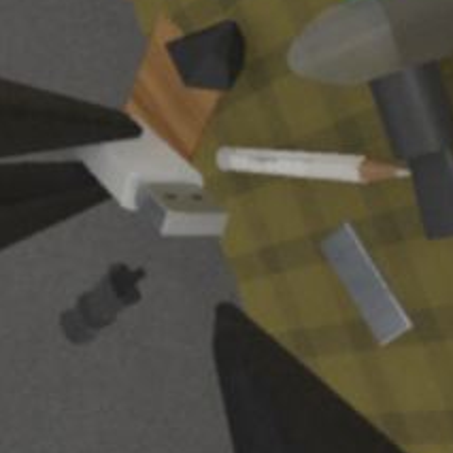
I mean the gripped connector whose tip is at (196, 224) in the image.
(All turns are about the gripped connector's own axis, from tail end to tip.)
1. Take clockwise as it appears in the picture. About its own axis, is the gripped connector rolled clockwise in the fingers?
yes

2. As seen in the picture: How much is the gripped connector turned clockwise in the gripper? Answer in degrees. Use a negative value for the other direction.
+7

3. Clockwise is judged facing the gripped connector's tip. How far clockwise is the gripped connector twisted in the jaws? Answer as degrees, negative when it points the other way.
+7

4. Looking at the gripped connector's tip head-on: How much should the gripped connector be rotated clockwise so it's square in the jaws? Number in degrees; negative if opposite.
-7
